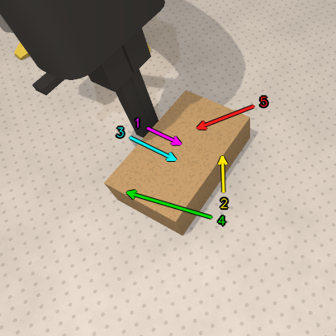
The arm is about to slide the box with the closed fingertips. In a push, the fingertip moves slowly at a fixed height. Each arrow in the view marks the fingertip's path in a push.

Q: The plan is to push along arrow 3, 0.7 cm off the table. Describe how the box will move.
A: It slides along with almost no turn.
